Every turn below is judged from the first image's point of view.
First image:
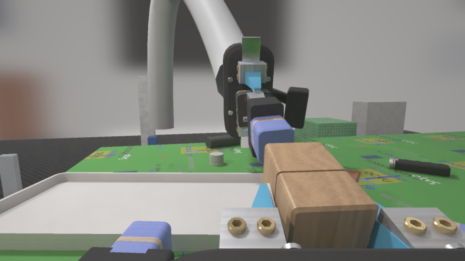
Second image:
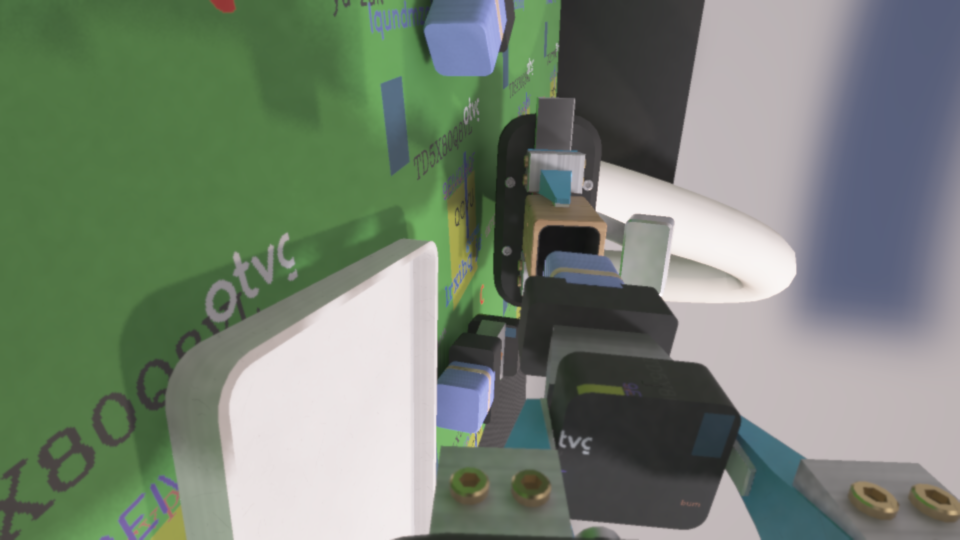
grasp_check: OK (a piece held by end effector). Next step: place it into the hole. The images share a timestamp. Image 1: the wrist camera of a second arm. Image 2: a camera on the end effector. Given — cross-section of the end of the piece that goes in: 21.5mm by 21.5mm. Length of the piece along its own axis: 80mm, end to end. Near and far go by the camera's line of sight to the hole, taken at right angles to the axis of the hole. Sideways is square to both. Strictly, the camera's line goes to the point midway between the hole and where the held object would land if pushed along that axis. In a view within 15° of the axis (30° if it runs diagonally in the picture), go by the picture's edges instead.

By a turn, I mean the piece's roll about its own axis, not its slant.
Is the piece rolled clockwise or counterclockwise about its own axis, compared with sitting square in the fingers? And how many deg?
4° counterclockwise
